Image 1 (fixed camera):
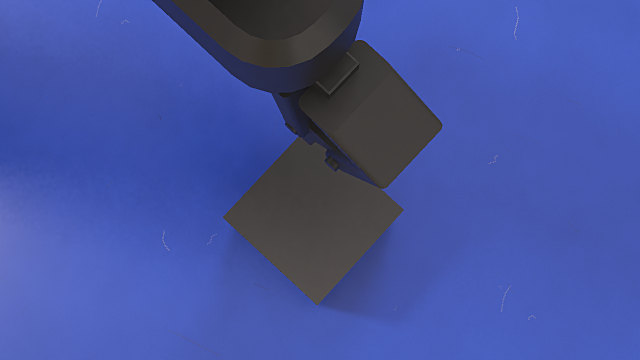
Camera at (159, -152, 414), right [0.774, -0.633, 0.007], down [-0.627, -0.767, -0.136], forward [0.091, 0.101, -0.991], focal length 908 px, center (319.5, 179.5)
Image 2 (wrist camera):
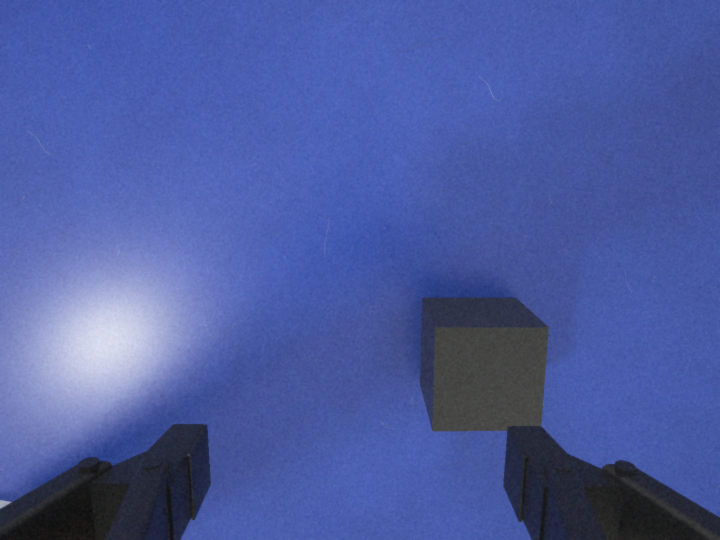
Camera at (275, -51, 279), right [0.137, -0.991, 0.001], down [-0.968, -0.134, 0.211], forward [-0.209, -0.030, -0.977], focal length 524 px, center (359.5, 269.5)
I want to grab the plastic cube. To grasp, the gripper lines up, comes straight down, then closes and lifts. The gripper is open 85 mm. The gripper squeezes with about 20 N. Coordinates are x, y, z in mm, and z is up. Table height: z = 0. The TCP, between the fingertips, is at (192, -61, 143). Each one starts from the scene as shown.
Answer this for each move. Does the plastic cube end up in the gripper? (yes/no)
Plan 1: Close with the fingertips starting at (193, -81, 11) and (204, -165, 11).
yes
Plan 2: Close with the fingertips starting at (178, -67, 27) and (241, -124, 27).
no
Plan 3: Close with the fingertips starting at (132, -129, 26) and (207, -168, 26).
no
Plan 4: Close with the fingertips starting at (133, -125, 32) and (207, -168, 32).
no
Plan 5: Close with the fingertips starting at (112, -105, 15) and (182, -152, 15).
no
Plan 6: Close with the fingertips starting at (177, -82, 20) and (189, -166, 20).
yes
